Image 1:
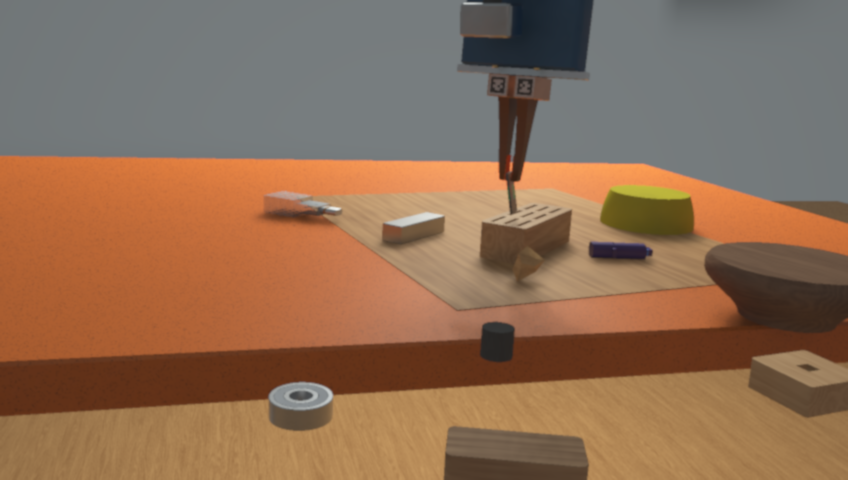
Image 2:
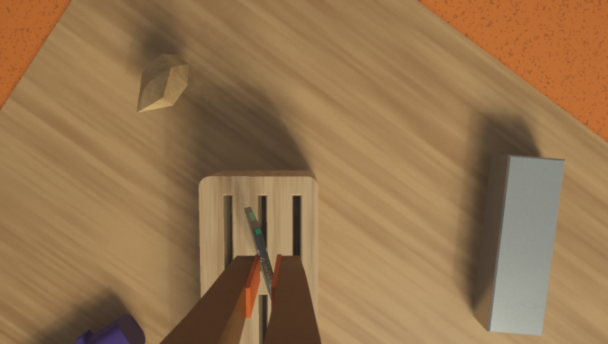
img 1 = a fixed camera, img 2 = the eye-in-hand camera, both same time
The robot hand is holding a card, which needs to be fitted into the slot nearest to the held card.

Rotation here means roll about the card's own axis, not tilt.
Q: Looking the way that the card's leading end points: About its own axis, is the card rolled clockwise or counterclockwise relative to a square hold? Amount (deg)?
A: 15° counterclockwise
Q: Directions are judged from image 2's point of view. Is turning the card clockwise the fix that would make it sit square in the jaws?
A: yes
